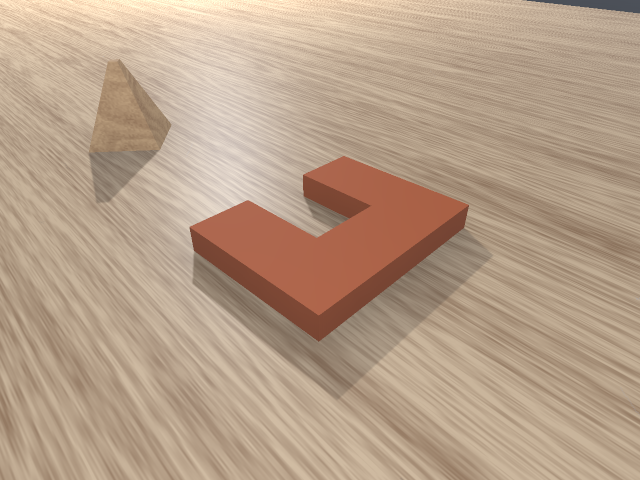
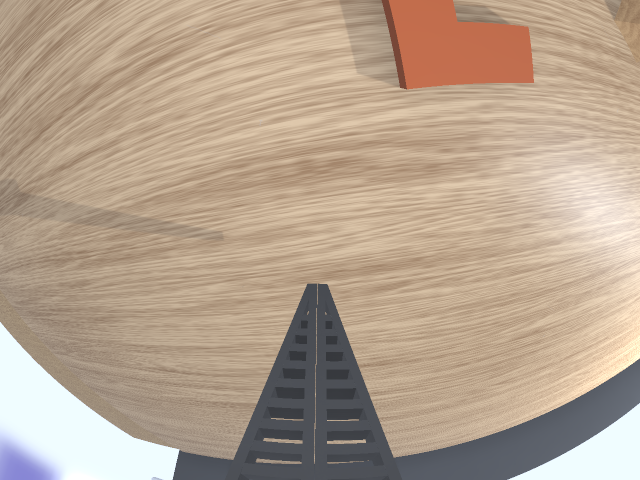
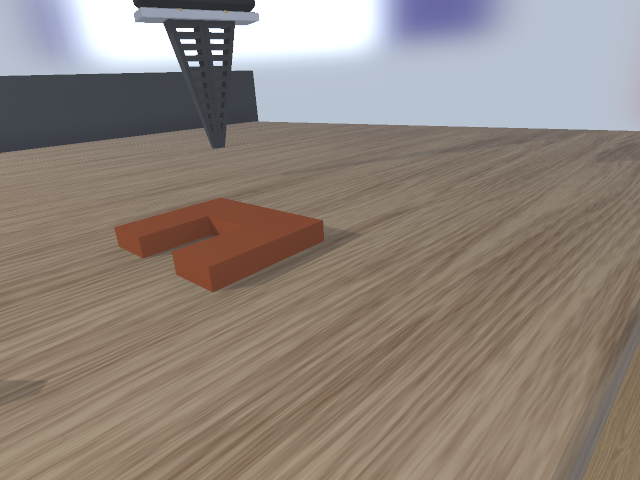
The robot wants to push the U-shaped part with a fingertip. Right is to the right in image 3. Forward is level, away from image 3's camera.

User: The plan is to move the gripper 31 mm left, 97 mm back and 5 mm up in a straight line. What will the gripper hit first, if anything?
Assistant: Nothing
